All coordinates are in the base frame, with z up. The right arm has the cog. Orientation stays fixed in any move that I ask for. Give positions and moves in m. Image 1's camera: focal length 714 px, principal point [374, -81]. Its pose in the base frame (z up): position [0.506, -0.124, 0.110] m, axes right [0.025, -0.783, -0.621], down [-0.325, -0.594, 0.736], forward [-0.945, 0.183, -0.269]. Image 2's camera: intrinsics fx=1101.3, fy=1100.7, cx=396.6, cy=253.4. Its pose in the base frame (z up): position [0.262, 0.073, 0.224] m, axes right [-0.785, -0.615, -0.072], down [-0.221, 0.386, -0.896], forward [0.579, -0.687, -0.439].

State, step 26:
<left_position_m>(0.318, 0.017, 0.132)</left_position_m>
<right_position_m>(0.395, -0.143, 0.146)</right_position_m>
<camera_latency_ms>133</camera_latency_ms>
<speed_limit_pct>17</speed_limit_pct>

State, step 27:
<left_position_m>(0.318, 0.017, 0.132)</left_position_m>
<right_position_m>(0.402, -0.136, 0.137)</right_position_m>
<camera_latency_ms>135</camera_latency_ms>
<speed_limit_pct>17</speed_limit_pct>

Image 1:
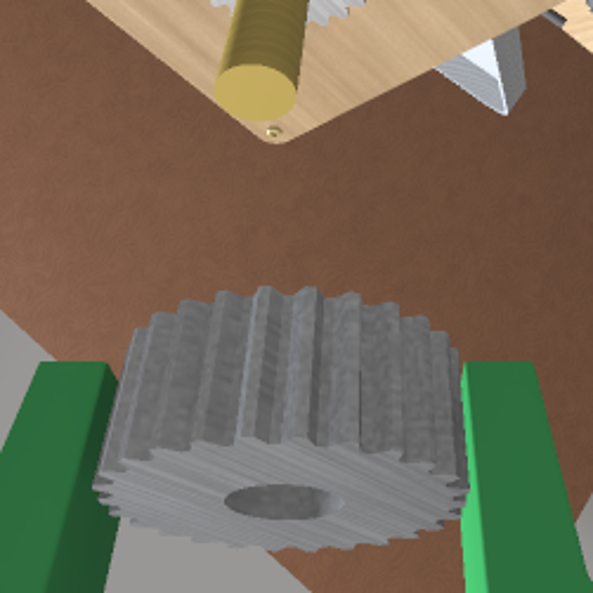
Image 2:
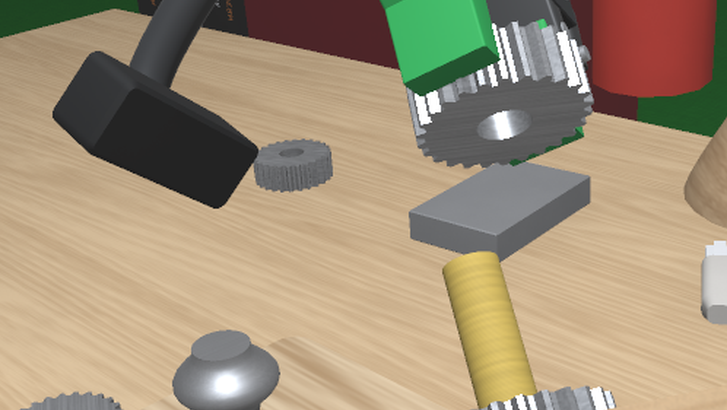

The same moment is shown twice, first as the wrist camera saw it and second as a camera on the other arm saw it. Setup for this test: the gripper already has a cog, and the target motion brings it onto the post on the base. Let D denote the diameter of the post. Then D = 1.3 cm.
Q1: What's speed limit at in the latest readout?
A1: 17%
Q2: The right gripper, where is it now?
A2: (0.402, -0.136, 0.137)
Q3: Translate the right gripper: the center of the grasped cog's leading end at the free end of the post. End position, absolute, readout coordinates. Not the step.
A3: (0.394, -0.108, 0.115)
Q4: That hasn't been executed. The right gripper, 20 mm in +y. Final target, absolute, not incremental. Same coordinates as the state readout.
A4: (0.402, -0.116, 0.137)
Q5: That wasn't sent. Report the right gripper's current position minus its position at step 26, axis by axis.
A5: (0.007, 0.007, -0.009)
